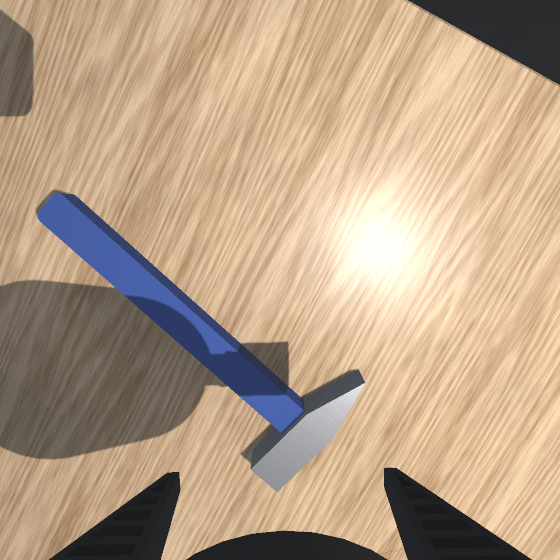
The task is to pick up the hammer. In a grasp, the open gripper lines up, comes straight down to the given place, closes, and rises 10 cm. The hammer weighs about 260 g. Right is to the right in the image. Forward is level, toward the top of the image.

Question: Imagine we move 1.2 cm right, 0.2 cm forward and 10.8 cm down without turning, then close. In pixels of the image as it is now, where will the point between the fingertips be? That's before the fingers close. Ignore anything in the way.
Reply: (300, 360)

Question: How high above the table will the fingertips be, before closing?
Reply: 1.2 cm

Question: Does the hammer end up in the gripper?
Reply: No.
